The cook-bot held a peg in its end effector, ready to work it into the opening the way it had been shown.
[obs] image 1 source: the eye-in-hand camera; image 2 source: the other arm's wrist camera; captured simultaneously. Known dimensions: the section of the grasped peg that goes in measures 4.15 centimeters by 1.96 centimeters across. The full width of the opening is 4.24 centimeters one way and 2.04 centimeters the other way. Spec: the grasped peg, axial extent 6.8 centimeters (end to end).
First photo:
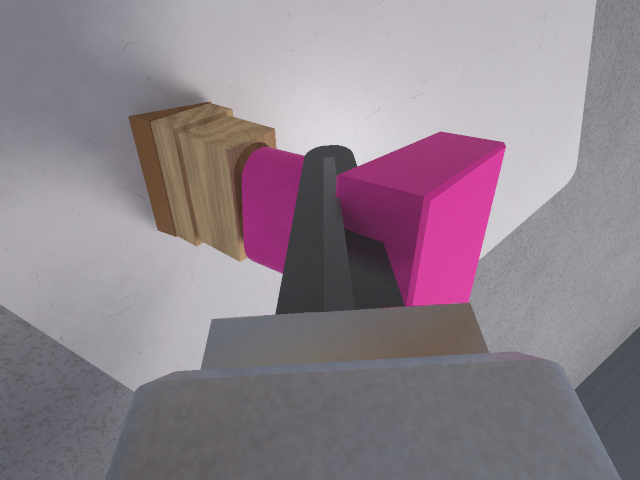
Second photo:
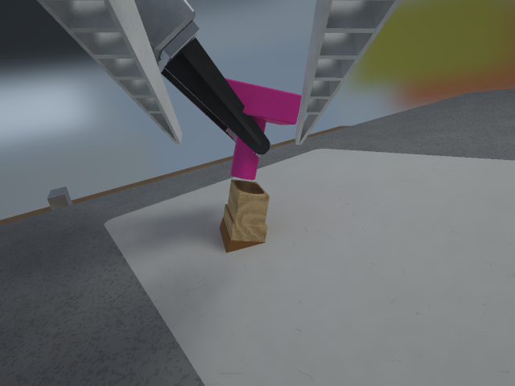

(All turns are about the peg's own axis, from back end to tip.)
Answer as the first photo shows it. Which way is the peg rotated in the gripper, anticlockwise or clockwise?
Clockwise
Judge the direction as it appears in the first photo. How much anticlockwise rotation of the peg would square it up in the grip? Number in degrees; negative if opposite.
+15.0
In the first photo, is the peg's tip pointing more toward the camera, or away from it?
Away
